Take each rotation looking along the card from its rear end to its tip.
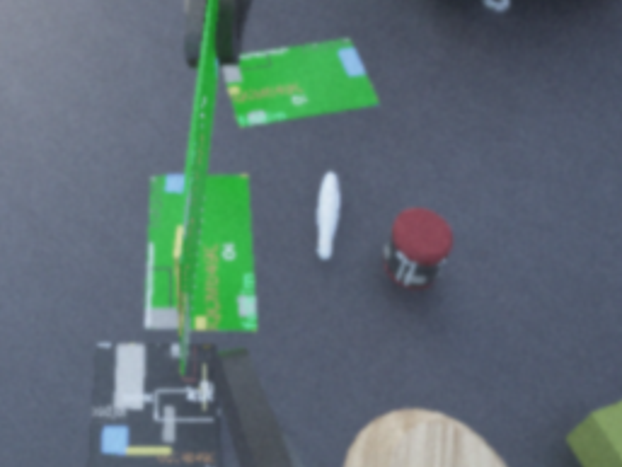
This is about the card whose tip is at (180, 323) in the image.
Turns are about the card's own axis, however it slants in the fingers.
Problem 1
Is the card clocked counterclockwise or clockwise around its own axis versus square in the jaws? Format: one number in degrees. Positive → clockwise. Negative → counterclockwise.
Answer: -13
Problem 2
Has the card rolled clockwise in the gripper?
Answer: no
